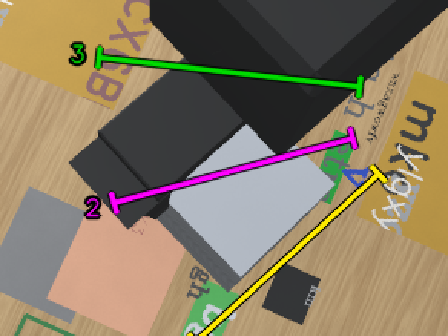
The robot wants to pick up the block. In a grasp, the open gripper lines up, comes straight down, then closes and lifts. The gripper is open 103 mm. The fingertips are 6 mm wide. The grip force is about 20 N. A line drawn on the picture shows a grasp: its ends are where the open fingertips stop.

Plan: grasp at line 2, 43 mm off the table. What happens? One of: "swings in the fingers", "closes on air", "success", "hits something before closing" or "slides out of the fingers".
success
